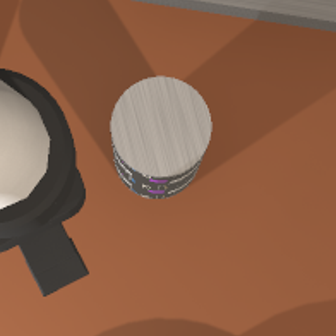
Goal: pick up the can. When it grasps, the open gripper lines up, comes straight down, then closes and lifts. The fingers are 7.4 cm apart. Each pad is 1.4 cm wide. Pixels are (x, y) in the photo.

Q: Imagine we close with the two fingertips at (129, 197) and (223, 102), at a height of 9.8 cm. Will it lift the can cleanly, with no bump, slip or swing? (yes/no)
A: yes
